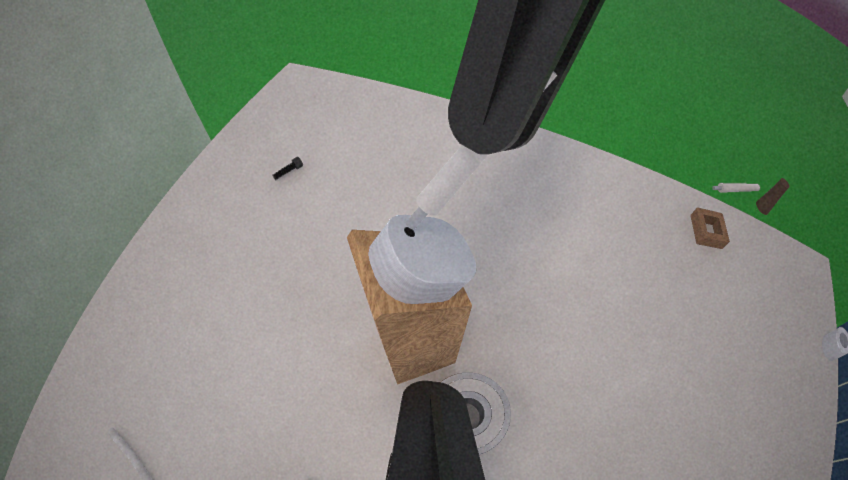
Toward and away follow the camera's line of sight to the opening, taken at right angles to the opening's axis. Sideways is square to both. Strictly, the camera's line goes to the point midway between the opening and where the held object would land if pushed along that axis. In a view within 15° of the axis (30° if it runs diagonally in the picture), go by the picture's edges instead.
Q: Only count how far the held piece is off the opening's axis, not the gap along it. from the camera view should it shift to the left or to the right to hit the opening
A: to the right

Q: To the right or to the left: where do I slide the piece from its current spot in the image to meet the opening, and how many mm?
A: To the right, 1.1 mm

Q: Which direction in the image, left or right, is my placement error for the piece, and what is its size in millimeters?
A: Left, 1.1 mm

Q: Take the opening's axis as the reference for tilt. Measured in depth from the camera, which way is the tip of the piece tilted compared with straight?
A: Toward the camera

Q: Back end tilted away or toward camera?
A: away
